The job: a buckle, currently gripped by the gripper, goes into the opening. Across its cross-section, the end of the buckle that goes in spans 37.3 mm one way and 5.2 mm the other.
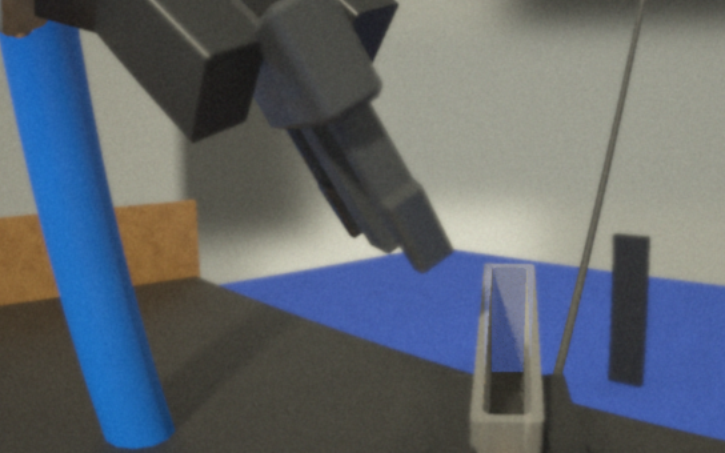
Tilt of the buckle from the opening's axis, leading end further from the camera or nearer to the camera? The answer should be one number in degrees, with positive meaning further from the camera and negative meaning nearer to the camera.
-2
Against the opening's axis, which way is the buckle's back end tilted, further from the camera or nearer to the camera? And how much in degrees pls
further, 2°
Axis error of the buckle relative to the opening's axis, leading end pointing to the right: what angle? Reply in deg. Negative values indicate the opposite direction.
26
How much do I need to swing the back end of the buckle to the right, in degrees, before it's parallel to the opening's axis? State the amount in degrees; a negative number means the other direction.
26
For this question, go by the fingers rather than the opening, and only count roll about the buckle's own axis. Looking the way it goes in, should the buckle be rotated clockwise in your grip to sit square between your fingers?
No
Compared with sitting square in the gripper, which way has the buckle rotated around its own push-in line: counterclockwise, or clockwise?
It has rotated clockwise, by 25 degrees.
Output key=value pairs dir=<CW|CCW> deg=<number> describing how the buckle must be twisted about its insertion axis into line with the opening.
dir=CW deg=34
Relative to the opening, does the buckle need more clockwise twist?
Yes.
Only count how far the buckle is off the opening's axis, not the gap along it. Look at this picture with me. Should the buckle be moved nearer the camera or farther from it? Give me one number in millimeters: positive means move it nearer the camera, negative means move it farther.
+8.3 mm
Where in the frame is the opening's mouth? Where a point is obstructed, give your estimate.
(508, 328)
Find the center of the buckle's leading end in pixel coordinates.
(393, 242)
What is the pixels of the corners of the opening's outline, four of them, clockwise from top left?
(492, 267), (526, 267), (531, 415), (482, 414)
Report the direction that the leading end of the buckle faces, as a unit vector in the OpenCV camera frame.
[0.45, 0.84, 0.31]
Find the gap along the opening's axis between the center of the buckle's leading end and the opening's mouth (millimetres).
10.3 mm
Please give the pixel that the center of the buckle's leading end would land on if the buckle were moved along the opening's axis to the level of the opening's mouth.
(398, 302)
